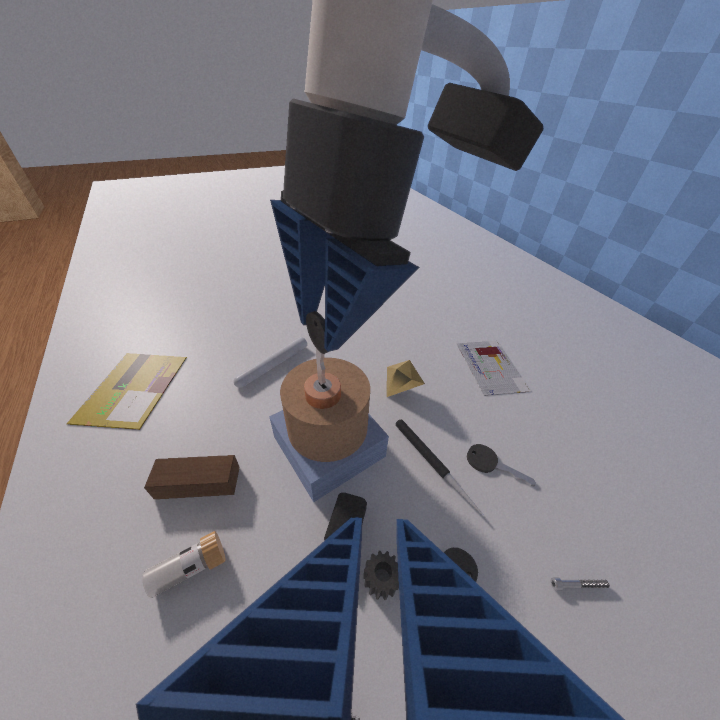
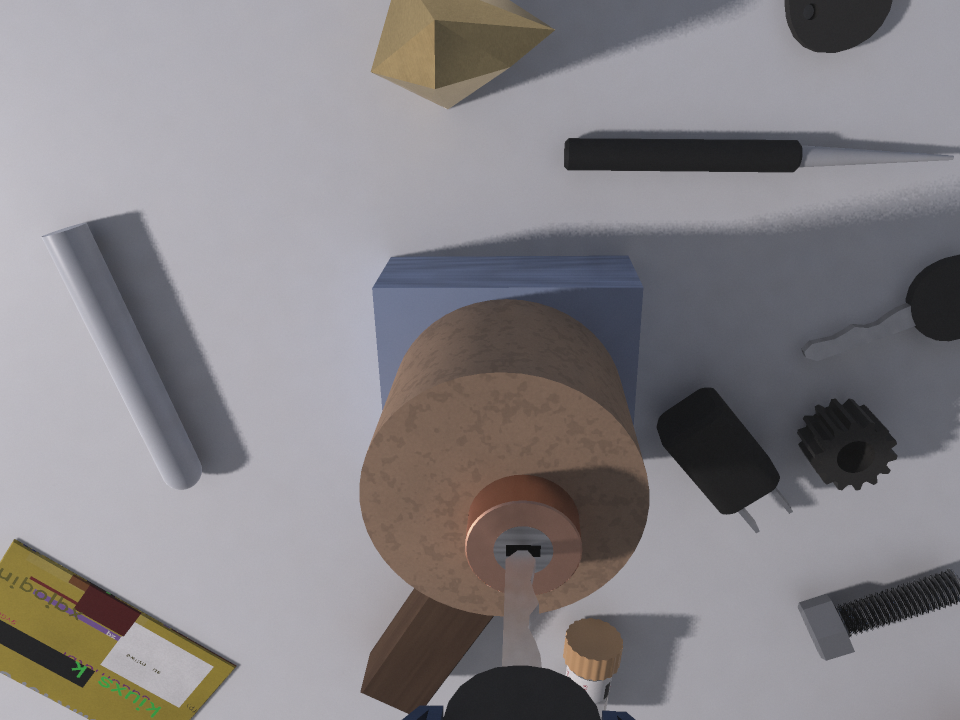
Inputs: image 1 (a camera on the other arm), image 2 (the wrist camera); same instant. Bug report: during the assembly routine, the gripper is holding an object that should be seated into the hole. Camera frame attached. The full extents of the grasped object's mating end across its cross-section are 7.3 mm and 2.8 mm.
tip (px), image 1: [322, 383]
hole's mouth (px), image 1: [322, 385]
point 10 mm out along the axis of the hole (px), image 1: [321, 375]
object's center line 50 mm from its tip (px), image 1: [318, 327]
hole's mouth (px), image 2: [523, 550]
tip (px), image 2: [522, 555]
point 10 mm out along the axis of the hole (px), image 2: [523, 581]
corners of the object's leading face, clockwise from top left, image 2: [517, 550], [527, 550], [527, 560], [517, 560]
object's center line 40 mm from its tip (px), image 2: [522, 706]
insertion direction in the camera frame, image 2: [0.05, -0.40, 0.91]
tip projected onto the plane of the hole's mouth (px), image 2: [522, 550]
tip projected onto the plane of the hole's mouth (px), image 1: [322, 384]
